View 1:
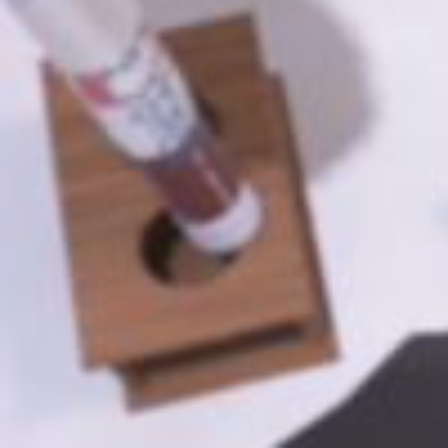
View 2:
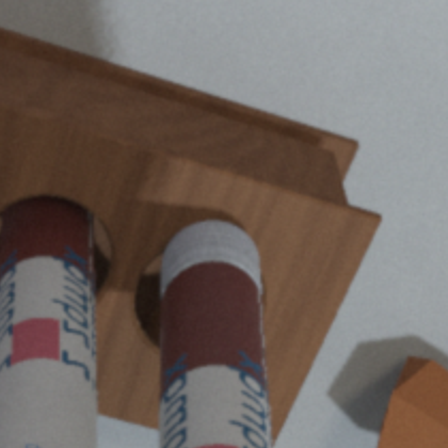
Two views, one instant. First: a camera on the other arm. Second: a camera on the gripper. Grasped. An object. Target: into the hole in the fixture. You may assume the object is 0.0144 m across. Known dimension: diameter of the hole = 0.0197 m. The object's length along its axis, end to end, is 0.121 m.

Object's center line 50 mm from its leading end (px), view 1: (126, 84)
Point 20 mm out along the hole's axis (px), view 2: (205, 374)
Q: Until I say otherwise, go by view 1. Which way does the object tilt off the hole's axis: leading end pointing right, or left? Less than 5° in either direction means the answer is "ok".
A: ok
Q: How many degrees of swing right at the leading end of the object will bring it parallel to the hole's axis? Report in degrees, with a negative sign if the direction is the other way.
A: -3
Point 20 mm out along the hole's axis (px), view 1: (156, 194)
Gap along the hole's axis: 2 mm
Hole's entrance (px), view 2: (197, 304)
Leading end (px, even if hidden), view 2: (210, 263)
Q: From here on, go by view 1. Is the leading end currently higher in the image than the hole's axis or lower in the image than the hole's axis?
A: Higher
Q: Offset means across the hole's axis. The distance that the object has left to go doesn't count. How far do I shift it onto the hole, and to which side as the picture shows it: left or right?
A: 7 mm to the left
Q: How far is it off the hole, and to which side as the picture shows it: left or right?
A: 7 mm to the right
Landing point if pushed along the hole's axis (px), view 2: (209, 255)
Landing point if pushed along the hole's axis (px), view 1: (228, 224)
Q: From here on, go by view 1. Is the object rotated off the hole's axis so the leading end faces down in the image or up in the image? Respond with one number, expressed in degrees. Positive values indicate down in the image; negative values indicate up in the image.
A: 1
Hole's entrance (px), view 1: (188, 239)
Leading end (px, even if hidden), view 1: (225, 219)
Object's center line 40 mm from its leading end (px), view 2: (214, 422)
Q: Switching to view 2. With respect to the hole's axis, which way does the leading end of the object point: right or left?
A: Right
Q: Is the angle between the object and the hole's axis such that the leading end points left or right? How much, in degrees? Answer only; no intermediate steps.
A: Right, 3°
